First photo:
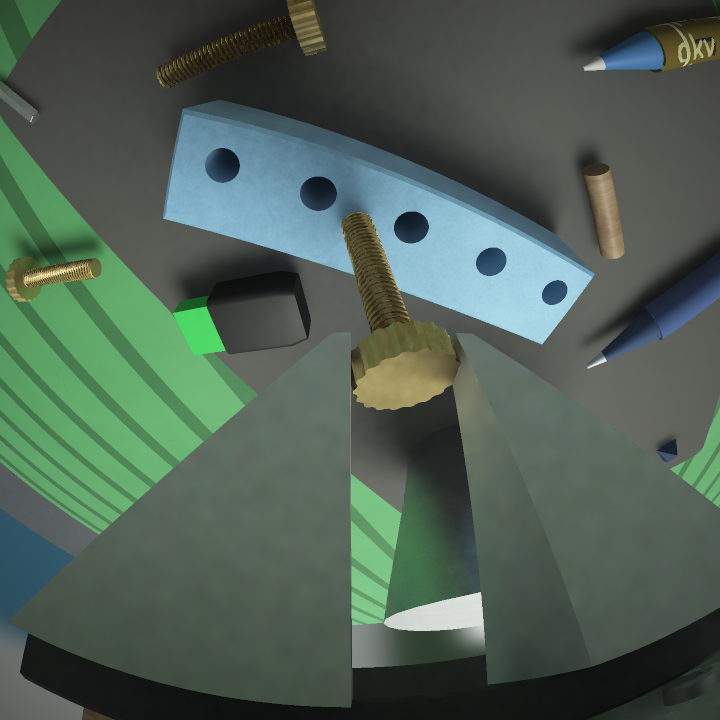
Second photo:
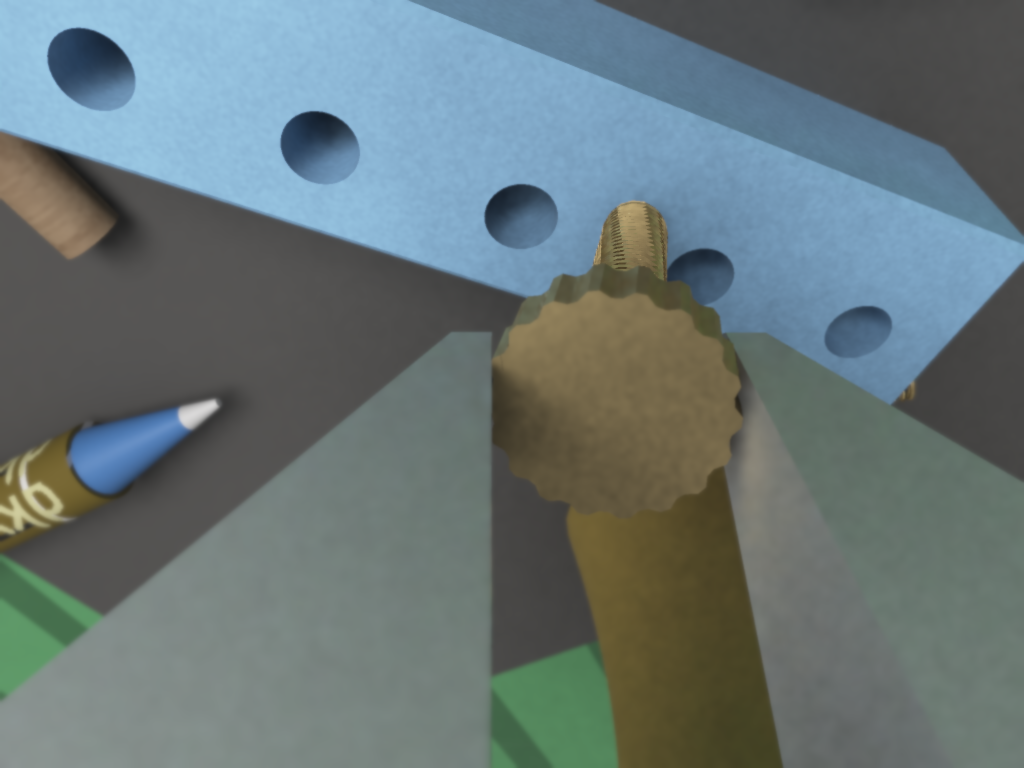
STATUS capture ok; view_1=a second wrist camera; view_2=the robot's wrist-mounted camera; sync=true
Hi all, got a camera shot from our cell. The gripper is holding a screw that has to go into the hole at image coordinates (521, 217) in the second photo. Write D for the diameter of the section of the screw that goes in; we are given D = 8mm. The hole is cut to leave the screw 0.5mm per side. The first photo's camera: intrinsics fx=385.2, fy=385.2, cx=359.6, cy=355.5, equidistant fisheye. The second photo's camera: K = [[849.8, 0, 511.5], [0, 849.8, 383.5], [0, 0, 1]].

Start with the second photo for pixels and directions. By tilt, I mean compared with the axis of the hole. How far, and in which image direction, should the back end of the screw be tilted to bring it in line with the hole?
8° to the right

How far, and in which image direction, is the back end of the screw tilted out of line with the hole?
8° to the left

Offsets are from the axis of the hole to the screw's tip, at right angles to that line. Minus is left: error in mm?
13.4 mm

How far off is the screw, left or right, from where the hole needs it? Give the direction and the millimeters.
13.4 mm right

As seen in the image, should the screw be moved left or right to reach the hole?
Left

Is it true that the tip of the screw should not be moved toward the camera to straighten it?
No

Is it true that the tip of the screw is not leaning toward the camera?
Yes

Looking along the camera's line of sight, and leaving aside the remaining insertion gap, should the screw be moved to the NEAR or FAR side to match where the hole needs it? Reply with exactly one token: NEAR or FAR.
NEAR

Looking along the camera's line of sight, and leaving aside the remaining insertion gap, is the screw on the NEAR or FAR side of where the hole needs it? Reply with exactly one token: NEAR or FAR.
FAR

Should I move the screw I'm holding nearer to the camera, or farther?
I should move it nearer.
